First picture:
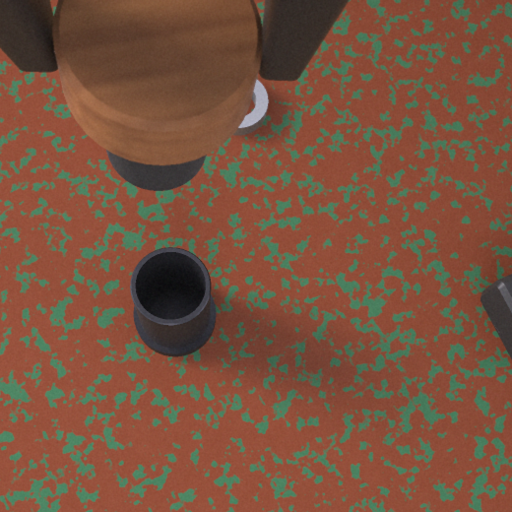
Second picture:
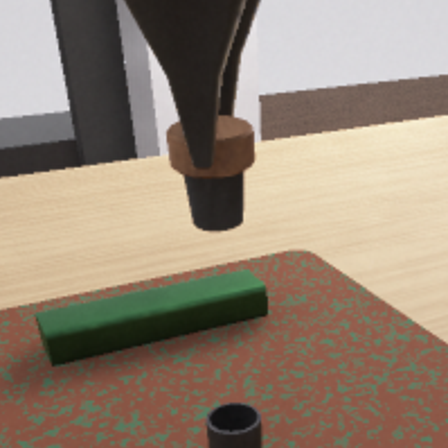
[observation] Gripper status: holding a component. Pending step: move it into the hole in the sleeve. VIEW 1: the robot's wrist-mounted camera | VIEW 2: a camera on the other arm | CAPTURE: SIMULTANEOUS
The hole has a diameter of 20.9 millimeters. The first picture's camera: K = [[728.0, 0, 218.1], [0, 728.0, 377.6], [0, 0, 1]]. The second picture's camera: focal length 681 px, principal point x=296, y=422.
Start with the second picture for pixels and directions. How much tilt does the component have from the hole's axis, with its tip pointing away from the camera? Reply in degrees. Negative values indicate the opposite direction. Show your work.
If it were straight, the component would be seen about 71° from end-on
It's seen about 67° from end-on
Its upper end leans 71 - 67 = 4° towards the camera, so its tip points away from the camera
So: 4
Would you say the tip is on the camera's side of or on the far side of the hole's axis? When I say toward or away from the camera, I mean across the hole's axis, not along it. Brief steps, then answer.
The second picture: tip at x=218, y=220, hole at x=233, y=417
The first picture: tip at x=156, y=143, hole at x=170, y=285
Let g be the gap along the axis, d the offset away from the second picture's camera, and s the offset to the right in the second picture
s ≈ -0.4 mm
In the second picture it looks 70.6 mm out along the axis: 0.82 g + 0.57 d = 70.6
In the first picture it looks 1.3 mm across the axis (right is positive): -1.0 d - 0.02 s = 1.3
Solving: g = 87.0 mm, d = -1.3 mm
So: camera's side
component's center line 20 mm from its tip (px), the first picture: x=158, y=80
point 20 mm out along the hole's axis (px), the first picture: x=167, y=263
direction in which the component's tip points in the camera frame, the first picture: [-0.10, 0.17, 0.98]
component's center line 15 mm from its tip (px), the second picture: x=214, y=179
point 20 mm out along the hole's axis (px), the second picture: x=230, y=378
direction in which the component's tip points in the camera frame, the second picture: [0.01, 0.77, 0.64]
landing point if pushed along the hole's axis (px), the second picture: x=232, y=419
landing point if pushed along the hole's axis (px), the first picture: x=175, y=286
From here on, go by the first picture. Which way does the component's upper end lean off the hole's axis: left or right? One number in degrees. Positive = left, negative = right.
-4
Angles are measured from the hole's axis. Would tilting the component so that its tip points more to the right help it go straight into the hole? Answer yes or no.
yes
